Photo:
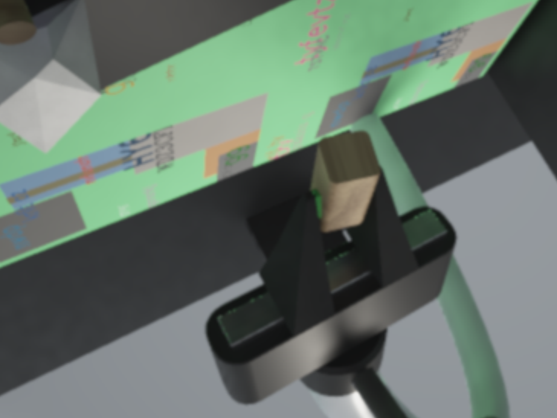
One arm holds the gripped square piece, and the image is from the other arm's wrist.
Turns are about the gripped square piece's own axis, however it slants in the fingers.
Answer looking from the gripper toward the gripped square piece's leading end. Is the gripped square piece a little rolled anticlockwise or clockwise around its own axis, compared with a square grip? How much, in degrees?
anticlockwise, 13°
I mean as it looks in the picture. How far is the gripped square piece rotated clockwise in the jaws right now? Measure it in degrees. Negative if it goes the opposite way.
13
